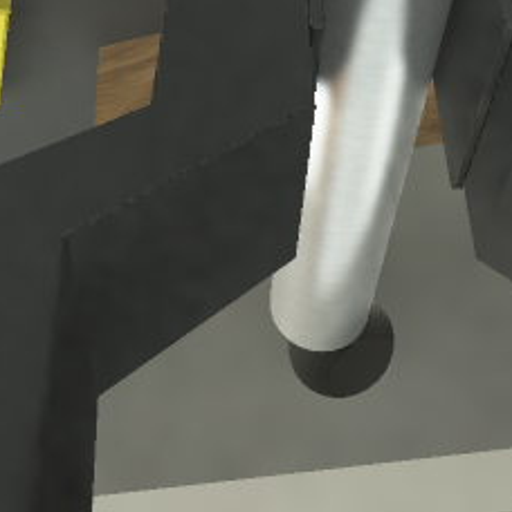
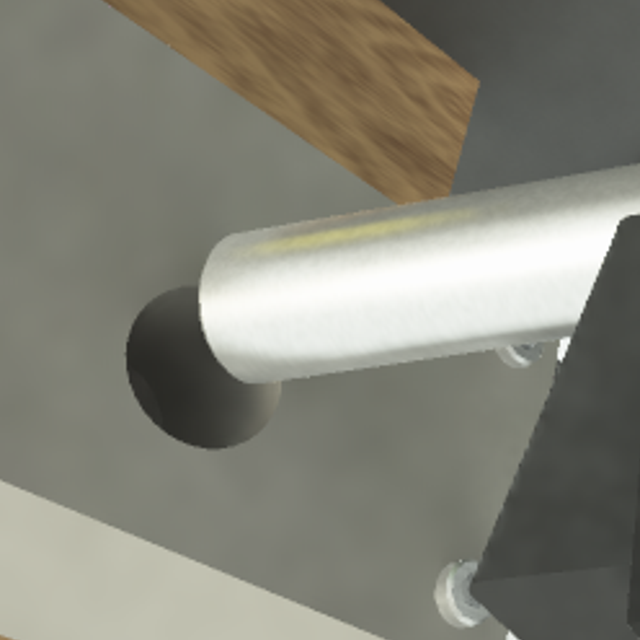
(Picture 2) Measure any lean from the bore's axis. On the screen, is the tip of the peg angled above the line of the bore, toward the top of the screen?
Yes

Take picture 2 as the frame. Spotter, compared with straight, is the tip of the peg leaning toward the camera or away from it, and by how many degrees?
Toward the camera, 15°

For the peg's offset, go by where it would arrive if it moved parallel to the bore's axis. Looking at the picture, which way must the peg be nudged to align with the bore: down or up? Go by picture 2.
Down

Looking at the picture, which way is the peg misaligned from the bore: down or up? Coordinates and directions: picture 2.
Up

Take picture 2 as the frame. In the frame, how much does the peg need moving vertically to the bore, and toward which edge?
2.4 mm, toward the bottom edge

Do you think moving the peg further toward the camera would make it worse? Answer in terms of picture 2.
No

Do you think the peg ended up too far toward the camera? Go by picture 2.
No
